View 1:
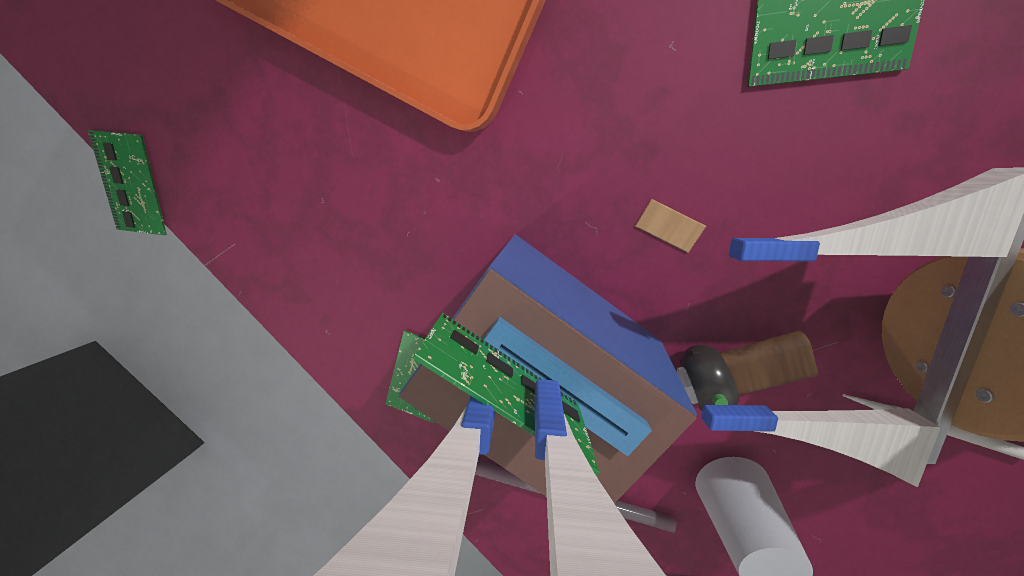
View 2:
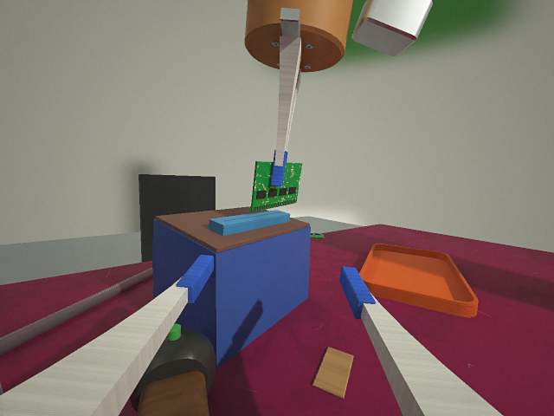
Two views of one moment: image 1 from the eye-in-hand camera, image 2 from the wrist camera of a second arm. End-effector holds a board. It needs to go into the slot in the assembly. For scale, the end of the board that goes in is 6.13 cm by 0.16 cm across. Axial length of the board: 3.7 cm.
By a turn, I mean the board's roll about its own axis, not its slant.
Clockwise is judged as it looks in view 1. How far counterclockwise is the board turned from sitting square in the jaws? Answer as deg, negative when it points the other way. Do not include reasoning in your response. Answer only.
-31.7

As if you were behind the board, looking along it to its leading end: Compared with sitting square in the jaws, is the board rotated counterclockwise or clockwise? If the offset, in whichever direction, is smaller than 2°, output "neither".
Clockwise

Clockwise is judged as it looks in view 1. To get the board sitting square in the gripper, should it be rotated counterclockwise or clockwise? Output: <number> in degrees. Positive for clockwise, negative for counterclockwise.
-31.7
